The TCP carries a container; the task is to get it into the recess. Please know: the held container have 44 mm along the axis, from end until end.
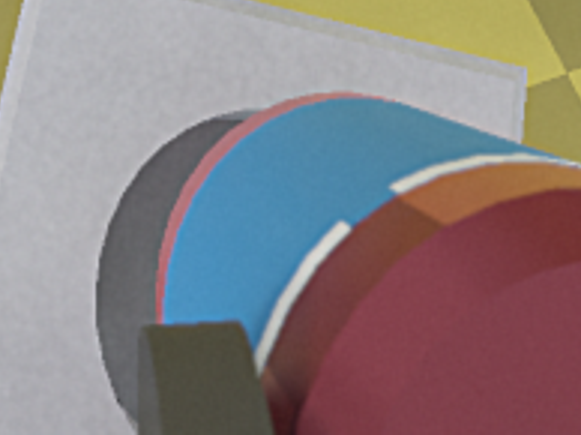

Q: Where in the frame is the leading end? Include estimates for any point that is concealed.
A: x=341, y=293
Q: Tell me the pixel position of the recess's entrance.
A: x=273, y=301
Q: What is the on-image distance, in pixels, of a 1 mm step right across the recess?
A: 14.2
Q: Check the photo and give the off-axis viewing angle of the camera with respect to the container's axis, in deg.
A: 17°
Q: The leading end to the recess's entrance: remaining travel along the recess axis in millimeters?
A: Hard to tell when looking along the axis: roughly 5 to 17 mm. A look from the side would help.
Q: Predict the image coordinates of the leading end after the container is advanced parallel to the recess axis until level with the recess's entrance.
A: x=305, y=282
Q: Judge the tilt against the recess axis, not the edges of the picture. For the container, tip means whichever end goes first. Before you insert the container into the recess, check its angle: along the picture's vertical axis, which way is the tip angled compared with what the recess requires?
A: Up
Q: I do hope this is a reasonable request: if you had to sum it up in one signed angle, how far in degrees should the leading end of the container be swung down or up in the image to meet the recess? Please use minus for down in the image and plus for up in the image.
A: -8°
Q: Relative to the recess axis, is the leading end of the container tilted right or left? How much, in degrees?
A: 0°
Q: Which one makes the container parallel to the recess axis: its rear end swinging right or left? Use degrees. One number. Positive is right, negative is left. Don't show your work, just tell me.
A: 0
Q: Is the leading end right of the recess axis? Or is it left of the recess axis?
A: right
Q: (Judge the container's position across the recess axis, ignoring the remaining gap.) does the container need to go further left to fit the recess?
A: yes
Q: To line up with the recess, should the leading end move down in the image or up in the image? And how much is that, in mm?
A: down, 1.2 mm
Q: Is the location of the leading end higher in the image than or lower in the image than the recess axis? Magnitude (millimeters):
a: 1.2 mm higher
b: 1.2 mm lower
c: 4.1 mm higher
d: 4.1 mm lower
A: a
